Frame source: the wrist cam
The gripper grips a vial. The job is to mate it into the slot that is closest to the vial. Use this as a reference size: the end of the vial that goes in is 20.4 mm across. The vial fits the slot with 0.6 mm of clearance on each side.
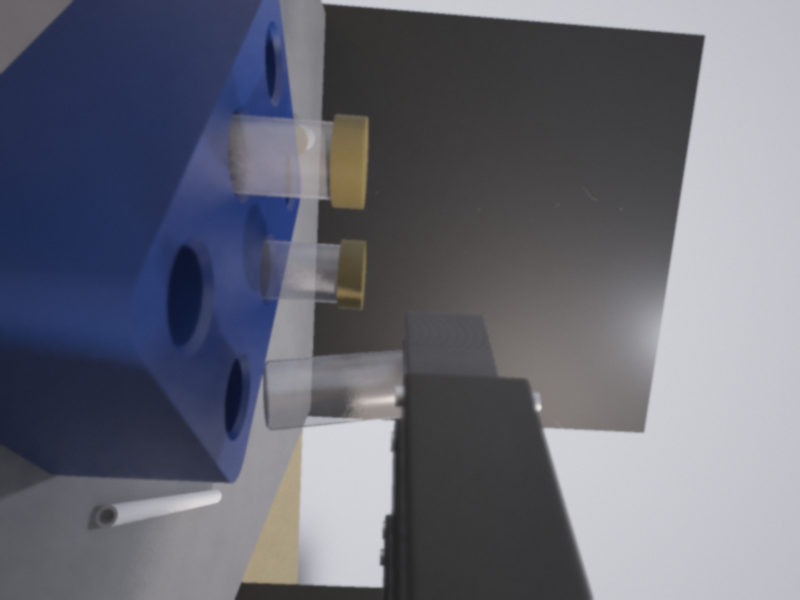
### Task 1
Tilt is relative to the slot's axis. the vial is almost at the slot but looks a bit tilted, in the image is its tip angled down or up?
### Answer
its tip is angled down.
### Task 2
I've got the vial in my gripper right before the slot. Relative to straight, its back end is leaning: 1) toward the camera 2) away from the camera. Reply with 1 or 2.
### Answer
2
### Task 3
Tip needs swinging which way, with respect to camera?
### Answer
Away from the camera.
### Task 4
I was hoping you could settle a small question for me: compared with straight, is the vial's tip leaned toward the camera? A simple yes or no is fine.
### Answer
Yes
